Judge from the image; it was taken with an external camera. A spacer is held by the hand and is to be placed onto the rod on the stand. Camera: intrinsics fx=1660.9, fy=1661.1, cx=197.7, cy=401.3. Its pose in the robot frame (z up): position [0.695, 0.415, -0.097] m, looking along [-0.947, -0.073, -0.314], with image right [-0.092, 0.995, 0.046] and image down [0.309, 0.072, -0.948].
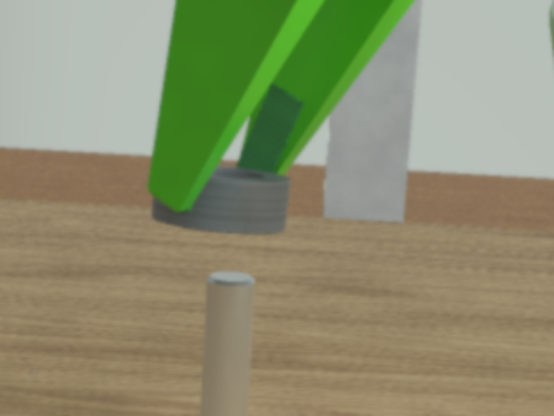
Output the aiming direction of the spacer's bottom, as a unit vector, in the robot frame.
[0.09, -0.04, -1.00]
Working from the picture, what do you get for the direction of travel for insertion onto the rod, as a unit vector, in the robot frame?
[0.00, 0.00, -1.00]
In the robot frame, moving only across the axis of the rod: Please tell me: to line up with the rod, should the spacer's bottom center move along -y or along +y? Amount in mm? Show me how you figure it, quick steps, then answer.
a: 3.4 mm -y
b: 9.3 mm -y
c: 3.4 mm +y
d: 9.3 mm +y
Move right ≈ 3.2 mm, along [-0.07, 1.00, 0.00]
Move to the far side ≈ -2.2 mm, along [-1.00, -0.07, 0.00]
y: 3.2 × 1.0 + -2.2 × -0.07 = 3.4 mm
So: c
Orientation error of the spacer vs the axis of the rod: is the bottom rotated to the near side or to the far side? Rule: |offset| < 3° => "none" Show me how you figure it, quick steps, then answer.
If it were straight, the spacer would be seen about 78° from end-on
It's seen about 83° from end-on
Its tail end leans 83 - 78 = 5° to the far side, so its bottom points to the near side
So: near side
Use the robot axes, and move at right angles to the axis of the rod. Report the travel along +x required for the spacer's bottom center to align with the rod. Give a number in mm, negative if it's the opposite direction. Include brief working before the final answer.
Move right ≈ 3.2 mm, along [-0.07, 1.00, 0.00]
Move to the far side ≈ -2.2 mm, along [-1.00, -0.07, 0.00]
x: 3.2 × -0.07 + -2.2 × -1.0 = 2.0 mm
So: 2.0
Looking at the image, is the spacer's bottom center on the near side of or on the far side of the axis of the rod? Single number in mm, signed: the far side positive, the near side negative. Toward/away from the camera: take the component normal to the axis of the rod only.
2.2
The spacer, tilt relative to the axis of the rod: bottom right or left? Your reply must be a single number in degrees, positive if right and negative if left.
-3
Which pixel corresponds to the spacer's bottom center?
[218, 223]
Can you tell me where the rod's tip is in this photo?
[231, 276]
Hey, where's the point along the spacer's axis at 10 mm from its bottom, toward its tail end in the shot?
[223, 174]
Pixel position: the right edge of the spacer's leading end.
[285, 230]
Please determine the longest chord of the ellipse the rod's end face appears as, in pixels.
41 px
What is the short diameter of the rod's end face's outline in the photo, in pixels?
10 px
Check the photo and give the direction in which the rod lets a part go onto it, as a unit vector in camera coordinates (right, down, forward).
[-0.05, 0.95, 0.31]
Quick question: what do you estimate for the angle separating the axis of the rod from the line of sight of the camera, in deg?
76°
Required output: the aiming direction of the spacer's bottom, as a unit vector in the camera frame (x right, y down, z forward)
[-0.09, 0.97, 0.23]
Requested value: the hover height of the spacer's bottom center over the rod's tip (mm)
10.3 mm
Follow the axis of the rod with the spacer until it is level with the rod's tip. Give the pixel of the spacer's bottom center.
[215, 272]
